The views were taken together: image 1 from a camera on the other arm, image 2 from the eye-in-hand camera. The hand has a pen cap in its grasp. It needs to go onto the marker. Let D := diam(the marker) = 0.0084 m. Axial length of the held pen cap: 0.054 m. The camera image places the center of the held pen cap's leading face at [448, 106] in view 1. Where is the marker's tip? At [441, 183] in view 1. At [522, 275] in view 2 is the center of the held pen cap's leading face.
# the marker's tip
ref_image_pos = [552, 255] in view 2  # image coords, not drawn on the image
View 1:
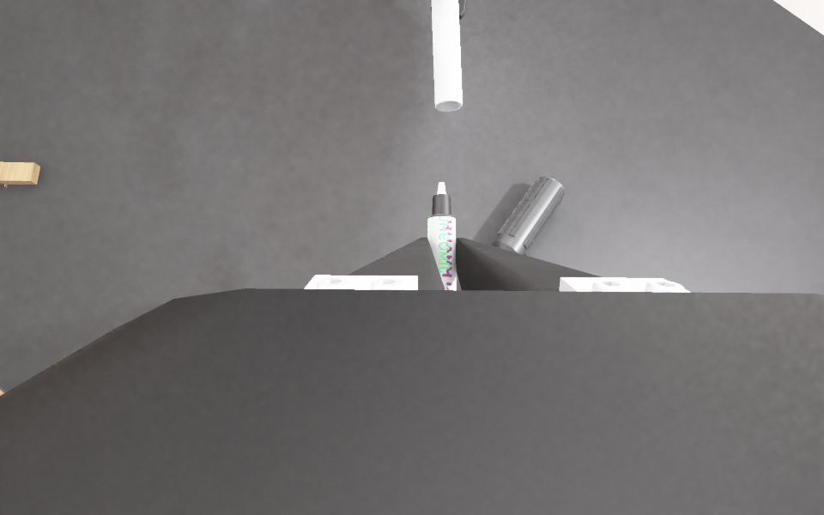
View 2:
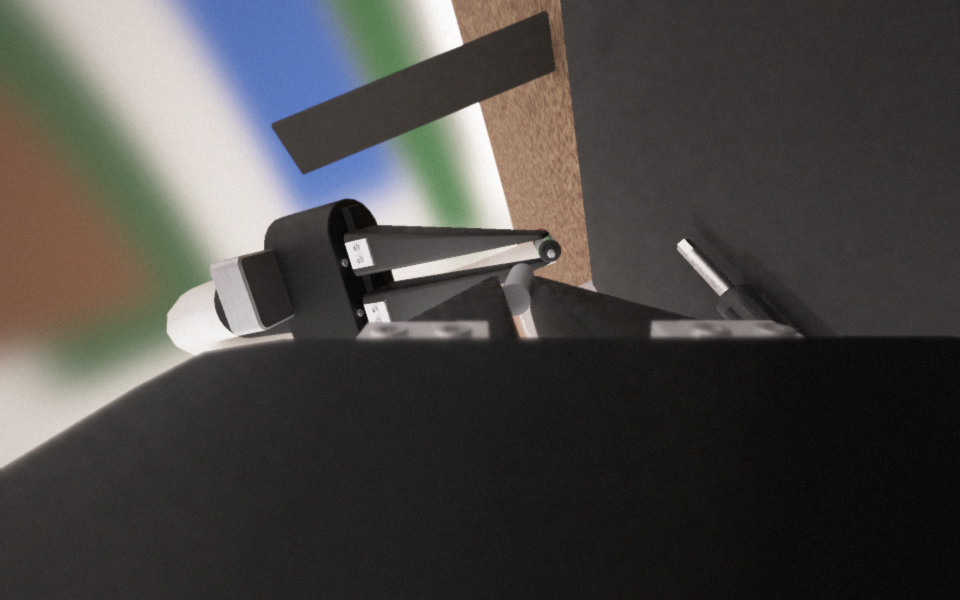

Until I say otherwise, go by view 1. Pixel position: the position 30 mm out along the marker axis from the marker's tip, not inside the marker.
[441, 118]

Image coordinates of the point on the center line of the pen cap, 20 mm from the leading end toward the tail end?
[447, 58]

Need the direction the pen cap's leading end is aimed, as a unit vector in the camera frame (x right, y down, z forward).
[0.03, 1.00, -0.06]

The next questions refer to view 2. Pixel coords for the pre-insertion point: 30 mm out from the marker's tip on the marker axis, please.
[558, 264]

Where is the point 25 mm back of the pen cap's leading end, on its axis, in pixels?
[518, 285]

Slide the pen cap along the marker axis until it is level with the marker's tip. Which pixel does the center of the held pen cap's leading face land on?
[520, 266]

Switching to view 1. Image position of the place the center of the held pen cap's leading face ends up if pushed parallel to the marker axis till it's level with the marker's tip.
[449, 169]

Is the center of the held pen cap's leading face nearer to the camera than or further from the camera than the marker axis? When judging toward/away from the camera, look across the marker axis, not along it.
nearer

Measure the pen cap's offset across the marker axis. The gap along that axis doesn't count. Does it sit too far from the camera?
No.

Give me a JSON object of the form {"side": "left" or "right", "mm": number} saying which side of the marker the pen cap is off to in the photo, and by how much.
{"side": "right", "mm": 3.1}

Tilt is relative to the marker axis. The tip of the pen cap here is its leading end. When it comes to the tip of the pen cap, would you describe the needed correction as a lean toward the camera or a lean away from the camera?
Toward

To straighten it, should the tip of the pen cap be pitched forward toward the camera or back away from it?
The tip should be pitched forward toward the camera.

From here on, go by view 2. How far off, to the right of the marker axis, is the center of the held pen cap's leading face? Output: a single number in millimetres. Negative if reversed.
-15.9

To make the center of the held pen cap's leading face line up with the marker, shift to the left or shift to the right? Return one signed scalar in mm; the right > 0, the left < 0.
15.9
